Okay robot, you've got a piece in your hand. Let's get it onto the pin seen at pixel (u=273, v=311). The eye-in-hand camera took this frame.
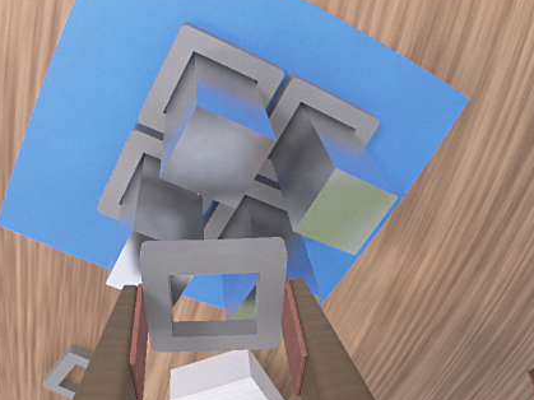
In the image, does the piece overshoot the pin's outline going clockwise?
No.
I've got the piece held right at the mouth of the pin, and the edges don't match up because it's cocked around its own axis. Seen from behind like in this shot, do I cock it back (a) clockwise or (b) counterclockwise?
a
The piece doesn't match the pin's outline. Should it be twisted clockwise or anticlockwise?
clockwise
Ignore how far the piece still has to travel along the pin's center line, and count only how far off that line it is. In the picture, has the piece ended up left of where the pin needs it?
Yes
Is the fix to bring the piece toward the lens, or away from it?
Away from the lens, 14.5 mm.
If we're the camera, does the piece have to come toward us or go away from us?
away from us
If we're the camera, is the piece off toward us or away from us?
toward us
